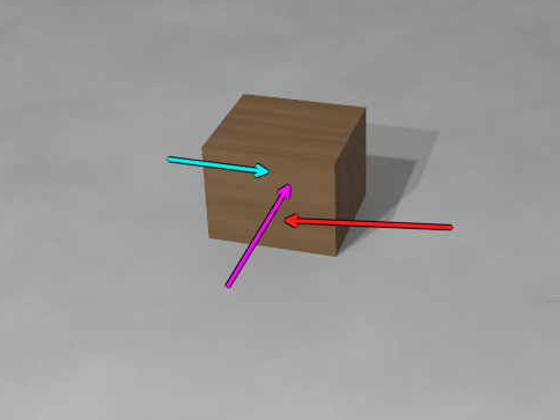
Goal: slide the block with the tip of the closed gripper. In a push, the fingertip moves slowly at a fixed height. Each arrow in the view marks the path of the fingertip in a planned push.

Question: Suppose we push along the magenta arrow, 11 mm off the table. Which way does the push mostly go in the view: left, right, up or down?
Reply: up

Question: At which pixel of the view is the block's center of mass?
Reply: (287, 172)

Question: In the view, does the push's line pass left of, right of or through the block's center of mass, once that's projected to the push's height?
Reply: Through it

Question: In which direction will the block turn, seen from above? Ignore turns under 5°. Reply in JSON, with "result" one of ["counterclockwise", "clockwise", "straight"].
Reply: {"result": "straight"}
